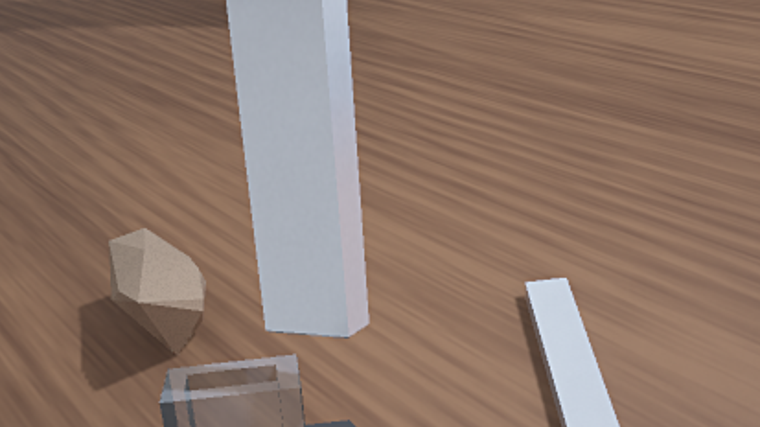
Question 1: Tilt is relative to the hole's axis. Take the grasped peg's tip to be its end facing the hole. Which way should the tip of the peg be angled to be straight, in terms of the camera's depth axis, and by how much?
Away from the camera, 2°
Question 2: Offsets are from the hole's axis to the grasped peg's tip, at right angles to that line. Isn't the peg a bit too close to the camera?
Yes
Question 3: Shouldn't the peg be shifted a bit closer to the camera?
No
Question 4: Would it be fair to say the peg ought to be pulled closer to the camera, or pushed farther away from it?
pushed
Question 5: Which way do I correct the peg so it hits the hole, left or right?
left
